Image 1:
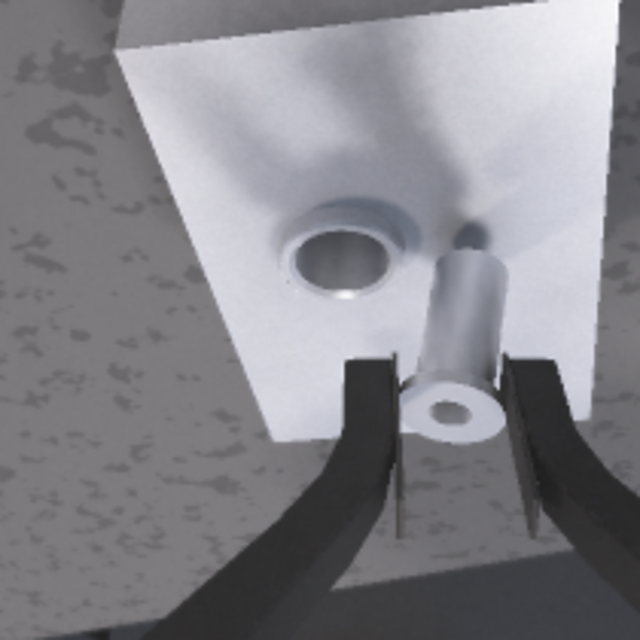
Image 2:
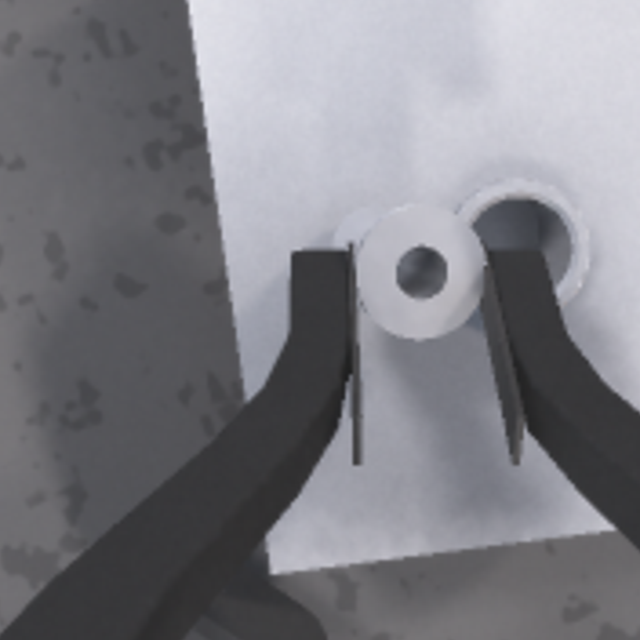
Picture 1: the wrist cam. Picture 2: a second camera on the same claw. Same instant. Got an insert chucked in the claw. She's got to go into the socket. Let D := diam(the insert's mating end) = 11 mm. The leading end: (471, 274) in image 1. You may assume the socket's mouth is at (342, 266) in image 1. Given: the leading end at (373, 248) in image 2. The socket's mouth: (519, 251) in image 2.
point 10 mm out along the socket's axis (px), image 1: (341, 320)
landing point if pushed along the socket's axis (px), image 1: (470, 268)
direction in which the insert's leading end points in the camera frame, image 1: [0.17, -0.81, 0.56]
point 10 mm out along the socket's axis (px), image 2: (532, 260)
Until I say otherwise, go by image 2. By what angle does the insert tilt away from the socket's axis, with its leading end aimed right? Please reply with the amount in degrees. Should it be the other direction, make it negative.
-10
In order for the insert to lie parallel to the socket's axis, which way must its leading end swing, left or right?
right
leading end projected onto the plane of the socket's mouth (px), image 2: (373, 247)
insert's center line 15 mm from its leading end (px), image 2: (401, 262)
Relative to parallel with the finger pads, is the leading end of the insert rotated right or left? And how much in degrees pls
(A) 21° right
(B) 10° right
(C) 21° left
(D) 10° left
D
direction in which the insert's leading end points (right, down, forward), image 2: [-0.17, -0.12, 0.98]
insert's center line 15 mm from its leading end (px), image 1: (458, 356)
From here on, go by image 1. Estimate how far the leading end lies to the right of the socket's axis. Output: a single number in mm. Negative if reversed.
18.8
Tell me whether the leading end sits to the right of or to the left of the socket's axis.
right
